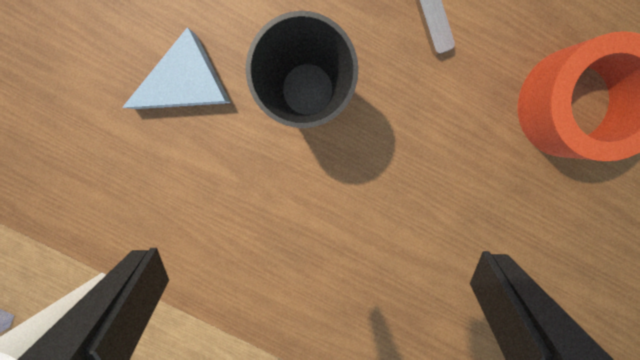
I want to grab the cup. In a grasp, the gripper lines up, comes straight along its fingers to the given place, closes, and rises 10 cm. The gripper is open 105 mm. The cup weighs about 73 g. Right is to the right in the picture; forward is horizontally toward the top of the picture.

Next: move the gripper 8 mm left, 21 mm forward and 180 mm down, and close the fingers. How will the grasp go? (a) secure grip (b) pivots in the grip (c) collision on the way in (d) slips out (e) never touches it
e
